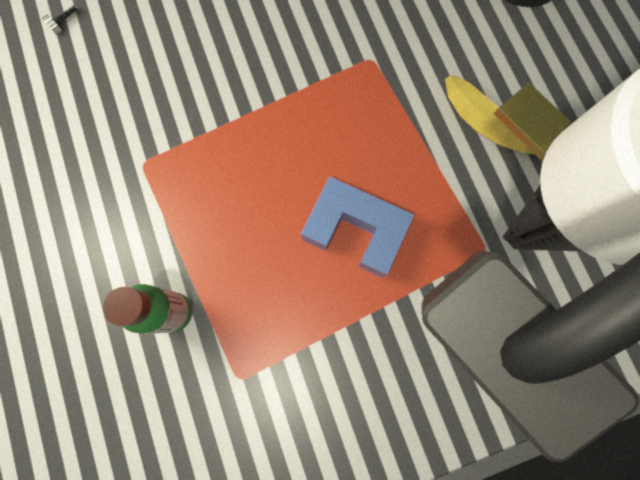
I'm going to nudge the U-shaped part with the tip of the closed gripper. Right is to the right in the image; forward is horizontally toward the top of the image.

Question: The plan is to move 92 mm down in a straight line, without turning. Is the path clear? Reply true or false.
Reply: true
